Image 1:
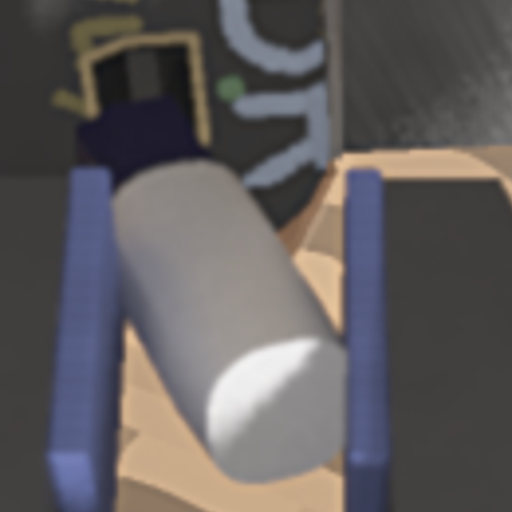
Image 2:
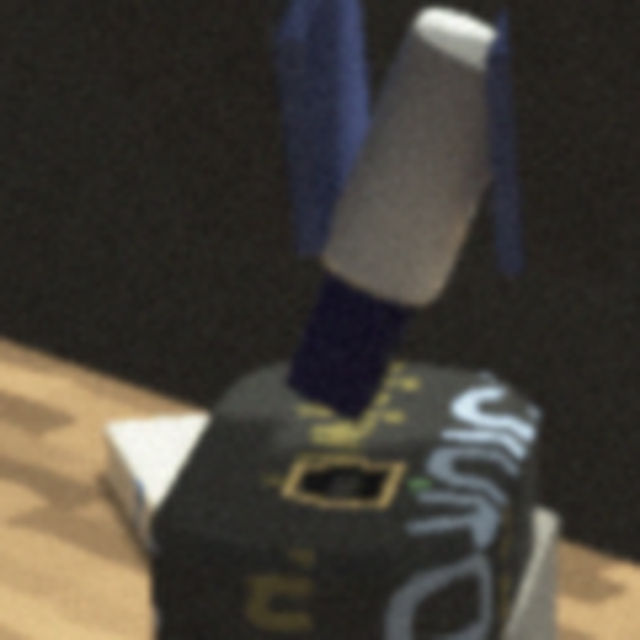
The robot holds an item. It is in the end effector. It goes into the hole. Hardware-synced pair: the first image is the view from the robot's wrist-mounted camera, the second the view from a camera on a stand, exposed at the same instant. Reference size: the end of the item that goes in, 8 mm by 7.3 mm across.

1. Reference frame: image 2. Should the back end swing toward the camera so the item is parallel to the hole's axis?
No
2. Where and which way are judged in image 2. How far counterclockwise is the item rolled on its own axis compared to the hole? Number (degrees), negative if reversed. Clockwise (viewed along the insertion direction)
-4
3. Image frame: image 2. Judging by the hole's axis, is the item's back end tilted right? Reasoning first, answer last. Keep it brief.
Leading end at [329, 394]
30 mm back along its center line: [457, 80]
If it were straight, that would be at [322, 49]
The difference has a component of 134.0 px right
At about 12.32 px/mm, that's 134.0 / 12.32 = 10.9 mm
Its back end leans asin(10.9 / 30) = 21° that way, so its leading end points left
Answer: Yes
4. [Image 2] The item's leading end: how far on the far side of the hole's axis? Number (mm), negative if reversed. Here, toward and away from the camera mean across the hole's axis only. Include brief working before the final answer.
Image 2: leading end at [329, 394], hole at [342, 483]
Image 1: leading end at [123, 149], hole at [144, 91]
Let g be the gap along the axis, d the offset away from image 2's camera, and s the offset to the right in image 2
s ≈ -0.9 mm
In image 2 it looks 7.5 mm out along the axis: 0.93 g + 0.38 d = 7.5
In image 1 it looks 4.4 mm out along the axis: 0.52 g - 0.78 d - 0.35 s = 4.4
Solving: g = 8.0 mm, d = 0.1 mm
Answer: 0.1
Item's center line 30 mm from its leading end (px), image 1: [264, 381]
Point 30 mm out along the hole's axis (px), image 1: [110, 335]
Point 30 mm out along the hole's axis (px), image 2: [335, 144]
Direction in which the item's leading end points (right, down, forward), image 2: [-0.41, 0.81, 0.42]
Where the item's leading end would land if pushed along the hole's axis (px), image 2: [331, 482]
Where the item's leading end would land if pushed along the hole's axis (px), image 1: [132, 92]
